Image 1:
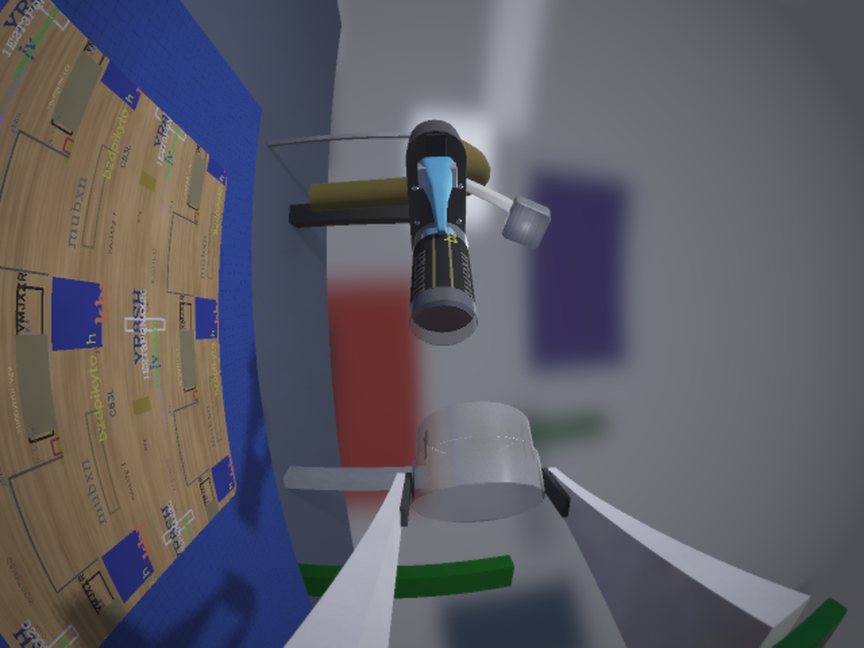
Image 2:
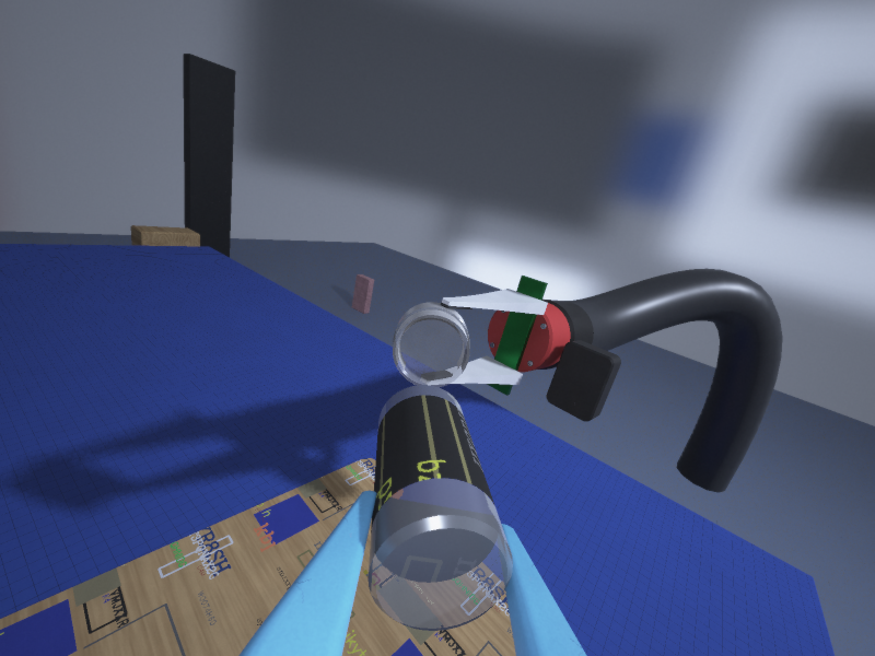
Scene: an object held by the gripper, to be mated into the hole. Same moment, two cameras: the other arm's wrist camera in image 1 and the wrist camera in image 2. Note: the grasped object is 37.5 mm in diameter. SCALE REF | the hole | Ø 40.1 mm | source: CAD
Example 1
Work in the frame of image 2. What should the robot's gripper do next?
Tilt the object's back end 6° left, pivoting on its leading end. Move the object 3.2 mm right and 10.5 mm to the near side. Then slide it straight in.
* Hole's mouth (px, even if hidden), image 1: (473, 433)
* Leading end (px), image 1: (443, 326)
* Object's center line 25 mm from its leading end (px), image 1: (442, 294)
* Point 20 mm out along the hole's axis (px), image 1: (470, 394)
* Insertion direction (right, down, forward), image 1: [0.00, 0.68, -0.74]
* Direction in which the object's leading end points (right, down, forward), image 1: [0.00, 0.75, -0.66]
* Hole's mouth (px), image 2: (431, 352)
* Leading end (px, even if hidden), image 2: (421, 421)
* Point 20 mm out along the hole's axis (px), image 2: (430, 364)
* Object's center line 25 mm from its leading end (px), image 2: (425, 455)
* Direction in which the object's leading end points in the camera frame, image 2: [-0.11, -0.29, 0.95]
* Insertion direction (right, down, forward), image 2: [0.00, -0.26, 0.97]
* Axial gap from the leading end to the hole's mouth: 65.2 mm
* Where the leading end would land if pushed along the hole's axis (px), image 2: (425, 368)
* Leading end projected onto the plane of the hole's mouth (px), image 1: (446, 434)
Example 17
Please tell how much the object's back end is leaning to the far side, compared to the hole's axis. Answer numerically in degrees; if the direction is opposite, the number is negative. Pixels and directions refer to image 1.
-6
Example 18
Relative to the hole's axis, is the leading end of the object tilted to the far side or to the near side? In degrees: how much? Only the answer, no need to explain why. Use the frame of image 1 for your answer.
6° to the far side
